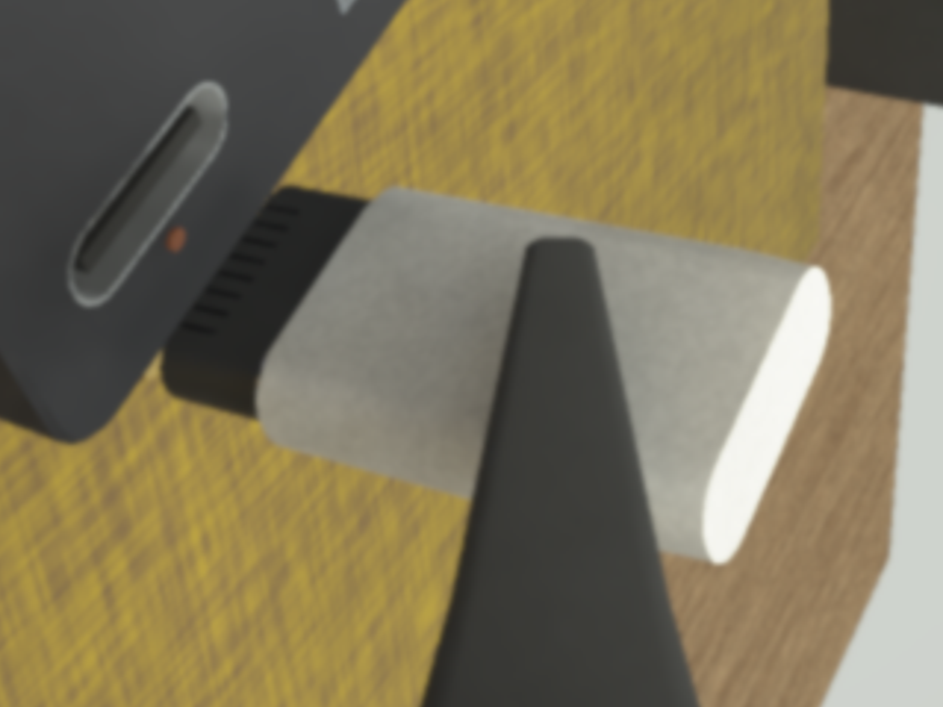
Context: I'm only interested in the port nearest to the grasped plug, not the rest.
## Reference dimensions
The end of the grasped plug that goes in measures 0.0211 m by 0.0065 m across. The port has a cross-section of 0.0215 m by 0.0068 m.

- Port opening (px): (152, 190)
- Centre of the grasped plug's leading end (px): (235, 288)
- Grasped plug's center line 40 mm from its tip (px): (678, 389)
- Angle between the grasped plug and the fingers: 66°
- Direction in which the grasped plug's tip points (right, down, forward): [-0.87, -0.15, 0.47]
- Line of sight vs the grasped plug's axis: 52°
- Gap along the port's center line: 7.4 mm
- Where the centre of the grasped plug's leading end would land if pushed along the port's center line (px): (160, 264)
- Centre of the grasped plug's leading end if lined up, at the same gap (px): (229, 214)

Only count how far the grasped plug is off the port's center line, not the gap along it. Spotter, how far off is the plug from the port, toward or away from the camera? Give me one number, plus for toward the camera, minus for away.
-4.7 mm

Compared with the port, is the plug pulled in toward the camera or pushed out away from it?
Pushed out

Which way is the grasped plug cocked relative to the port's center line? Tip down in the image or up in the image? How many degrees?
Down, 4°

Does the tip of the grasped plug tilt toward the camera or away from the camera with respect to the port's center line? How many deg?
Away, 9°
